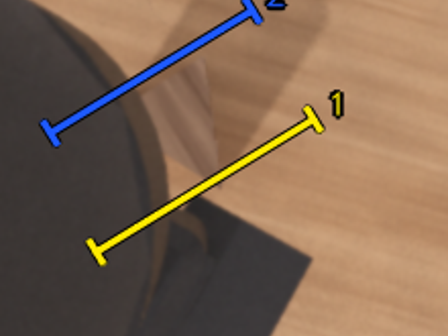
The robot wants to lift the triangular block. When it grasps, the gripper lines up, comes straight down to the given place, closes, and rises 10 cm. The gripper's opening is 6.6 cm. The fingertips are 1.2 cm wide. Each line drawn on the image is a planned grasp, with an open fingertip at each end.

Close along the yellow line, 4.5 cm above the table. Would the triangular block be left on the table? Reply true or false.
true
